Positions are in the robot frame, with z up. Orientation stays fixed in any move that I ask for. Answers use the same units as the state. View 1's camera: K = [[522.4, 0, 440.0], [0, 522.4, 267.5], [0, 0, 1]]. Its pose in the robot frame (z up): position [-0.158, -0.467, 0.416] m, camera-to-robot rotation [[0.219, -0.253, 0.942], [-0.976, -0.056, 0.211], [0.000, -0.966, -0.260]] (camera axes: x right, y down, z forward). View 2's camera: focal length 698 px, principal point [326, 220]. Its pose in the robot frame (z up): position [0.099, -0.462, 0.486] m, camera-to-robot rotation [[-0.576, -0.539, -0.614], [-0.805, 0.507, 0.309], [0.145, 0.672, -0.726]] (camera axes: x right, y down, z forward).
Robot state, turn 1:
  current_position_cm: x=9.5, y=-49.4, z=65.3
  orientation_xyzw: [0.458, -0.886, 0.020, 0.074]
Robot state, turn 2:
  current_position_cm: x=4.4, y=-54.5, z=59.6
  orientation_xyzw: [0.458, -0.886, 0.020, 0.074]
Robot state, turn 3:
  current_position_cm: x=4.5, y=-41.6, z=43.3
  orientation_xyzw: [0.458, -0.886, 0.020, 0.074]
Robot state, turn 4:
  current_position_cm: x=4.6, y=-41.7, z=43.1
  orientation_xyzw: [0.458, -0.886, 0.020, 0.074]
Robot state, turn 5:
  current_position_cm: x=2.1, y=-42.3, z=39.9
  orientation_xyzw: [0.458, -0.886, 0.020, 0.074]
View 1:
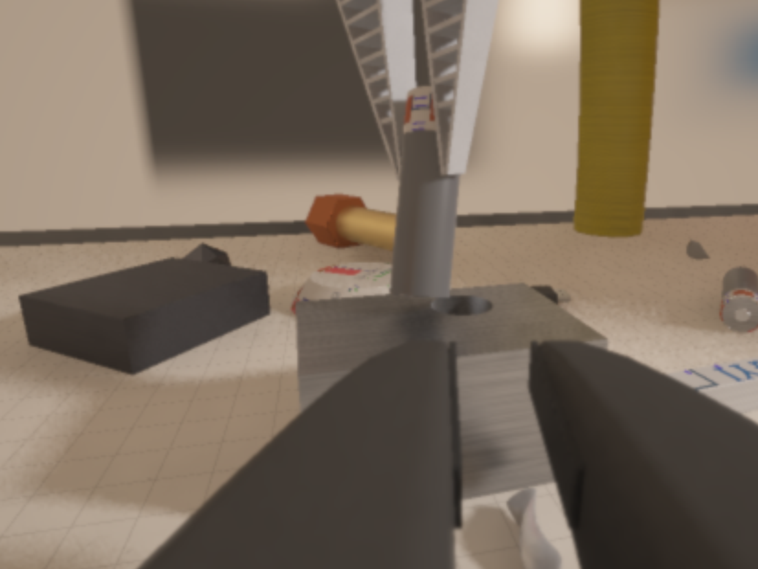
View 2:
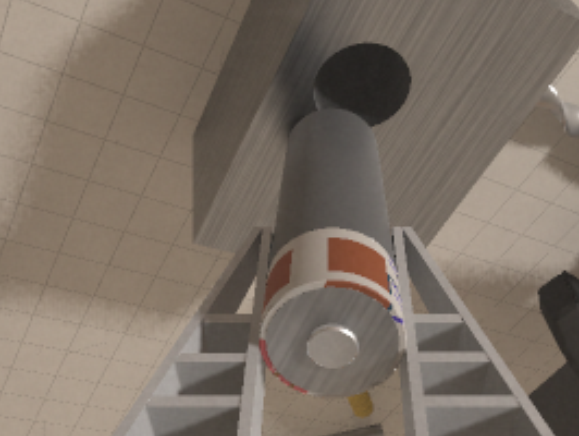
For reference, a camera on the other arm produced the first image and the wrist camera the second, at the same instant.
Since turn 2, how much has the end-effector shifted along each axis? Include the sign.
x=-2.3, y=12.2, z=-19.7
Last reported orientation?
[0.458, -0.886, 0.020, 0.074]
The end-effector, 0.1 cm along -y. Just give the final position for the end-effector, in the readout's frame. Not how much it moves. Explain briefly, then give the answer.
Now at x=2.1, y=-42.3, z=39.9
Move by x=0.0, y=-0.1, z=0.0
x: 2.1 + 0.0 = 2.1
y: -42.3 - 0.1 = -42.4
z: 39.9 + 0.0 = 39.9
Final answer: x=2.1, y=-42.4, z=39.9
